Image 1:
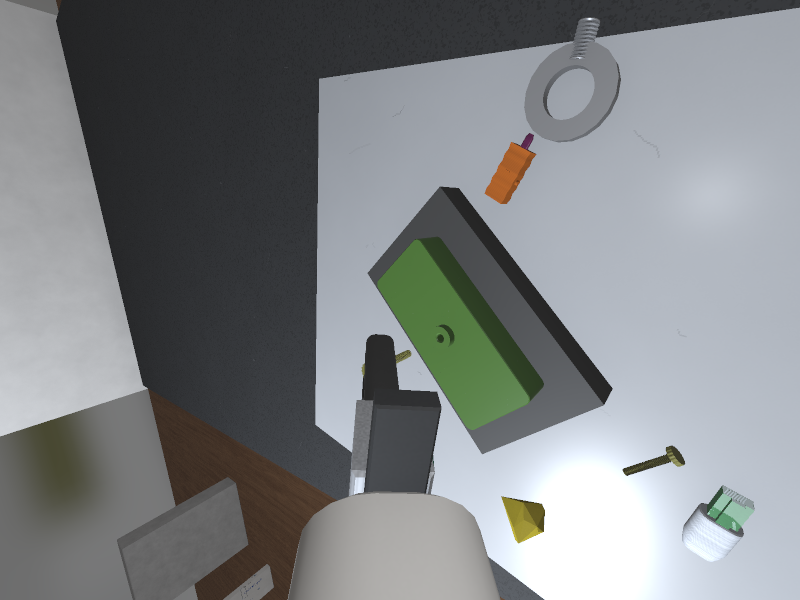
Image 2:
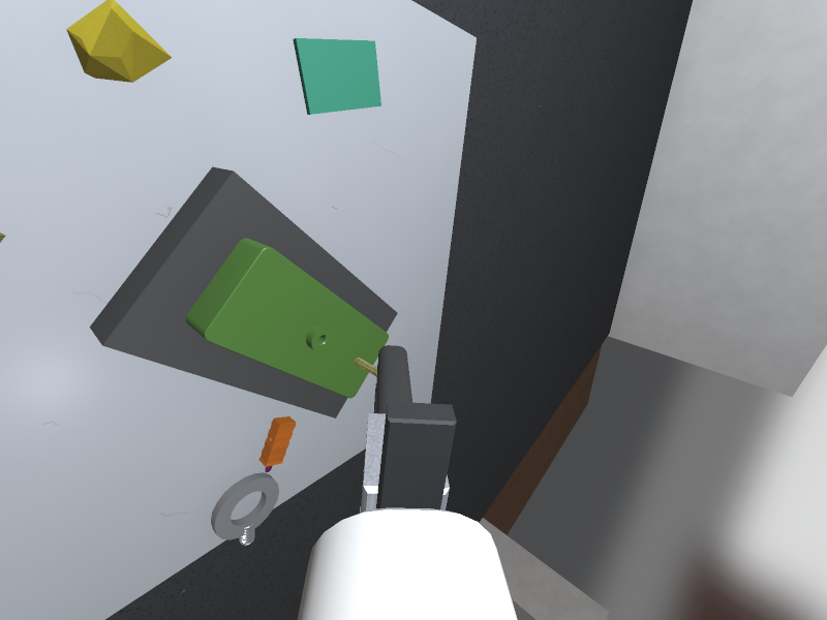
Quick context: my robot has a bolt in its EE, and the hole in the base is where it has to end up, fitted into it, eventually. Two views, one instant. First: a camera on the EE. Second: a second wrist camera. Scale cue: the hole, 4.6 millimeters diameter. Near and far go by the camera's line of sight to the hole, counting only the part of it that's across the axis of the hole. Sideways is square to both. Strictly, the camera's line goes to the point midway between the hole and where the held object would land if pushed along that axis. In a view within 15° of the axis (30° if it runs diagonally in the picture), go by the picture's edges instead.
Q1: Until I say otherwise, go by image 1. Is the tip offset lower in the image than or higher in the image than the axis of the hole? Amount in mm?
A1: 0 mm
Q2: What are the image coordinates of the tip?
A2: (408, 353)
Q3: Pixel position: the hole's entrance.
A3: (439, 338)
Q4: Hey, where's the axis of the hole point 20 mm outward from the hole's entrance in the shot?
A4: (418, 348)
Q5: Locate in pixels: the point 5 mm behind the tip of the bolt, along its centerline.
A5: (402, 356)
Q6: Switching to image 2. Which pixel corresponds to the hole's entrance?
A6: (322, 340)
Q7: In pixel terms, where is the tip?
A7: (357, 360)
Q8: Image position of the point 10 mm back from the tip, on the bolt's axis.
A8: (371, 368)
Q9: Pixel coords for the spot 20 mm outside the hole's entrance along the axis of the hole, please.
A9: (346, 354)
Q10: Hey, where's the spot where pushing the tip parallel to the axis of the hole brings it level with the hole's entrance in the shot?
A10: (322, 340)
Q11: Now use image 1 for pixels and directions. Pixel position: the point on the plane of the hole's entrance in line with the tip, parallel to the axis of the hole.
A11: (439, 338)
